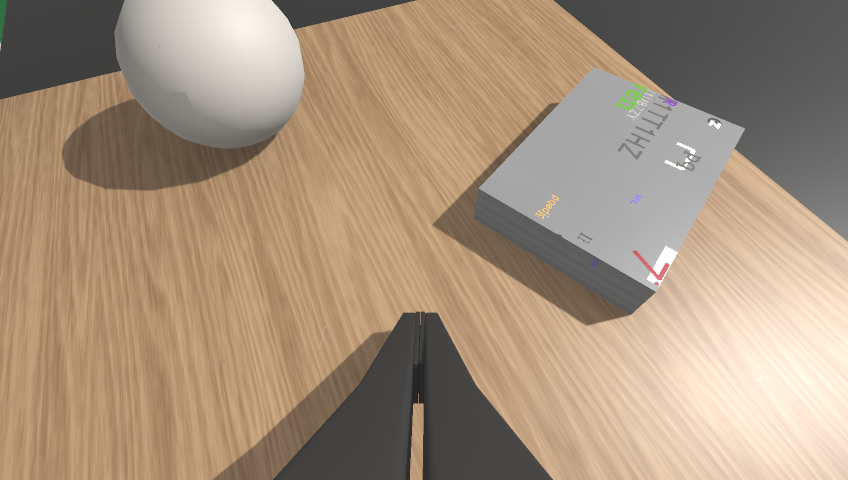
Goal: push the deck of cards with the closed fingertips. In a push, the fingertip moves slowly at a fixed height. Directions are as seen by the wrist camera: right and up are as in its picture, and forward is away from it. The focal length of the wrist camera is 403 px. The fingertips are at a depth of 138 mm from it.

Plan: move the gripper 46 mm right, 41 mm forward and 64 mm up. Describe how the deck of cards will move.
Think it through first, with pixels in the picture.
The push goes from [420, 328] to [524, 165].
In the picture, it goes mostly up.
The center of mass is at [609, 173]. Projected to the push's height, it's at [606, 178].
The push's line passes left of the center of mass.
Pushing up, left of the center of mass, turns it clockwise.
Answer: It slides, and turns clockwise by about 25° (seen from above).
